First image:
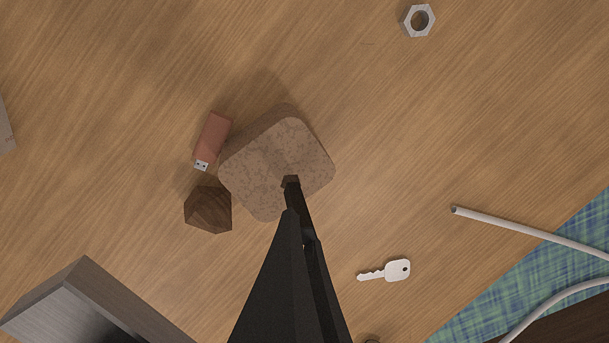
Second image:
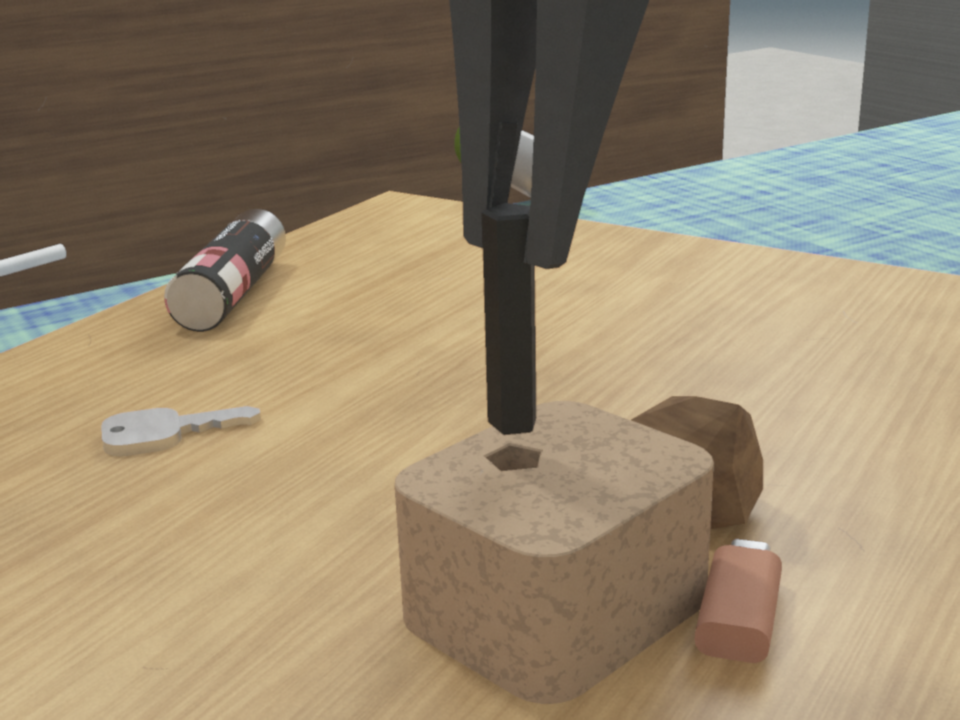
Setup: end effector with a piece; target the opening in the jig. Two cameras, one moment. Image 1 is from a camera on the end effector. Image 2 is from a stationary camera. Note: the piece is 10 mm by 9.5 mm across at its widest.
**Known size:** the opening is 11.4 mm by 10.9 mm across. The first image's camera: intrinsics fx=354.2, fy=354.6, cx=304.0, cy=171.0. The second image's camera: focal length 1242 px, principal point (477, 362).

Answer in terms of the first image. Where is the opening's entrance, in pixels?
(290, 183)
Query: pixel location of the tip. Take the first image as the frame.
(292, 188)
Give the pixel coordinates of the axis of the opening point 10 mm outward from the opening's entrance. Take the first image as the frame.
(293, 191)
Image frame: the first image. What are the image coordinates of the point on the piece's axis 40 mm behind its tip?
(304, 230)
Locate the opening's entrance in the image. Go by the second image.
(514, 457)
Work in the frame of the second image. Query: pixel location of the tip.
(513, 426)
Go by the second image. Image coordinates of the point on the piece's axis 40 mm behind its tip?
(509, 233)
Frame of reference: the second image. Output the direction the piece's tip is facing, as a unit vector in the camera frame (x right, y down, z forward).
[0.03, 0.92, 0.40]
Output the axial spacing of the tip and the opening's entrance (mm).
7.0 mm
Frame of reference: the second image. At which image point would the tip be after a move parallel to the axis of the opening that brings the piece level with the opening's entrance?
(514, 457)
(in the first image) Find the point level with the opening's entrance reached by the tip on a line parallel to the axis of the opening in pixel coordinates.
(291, 183)
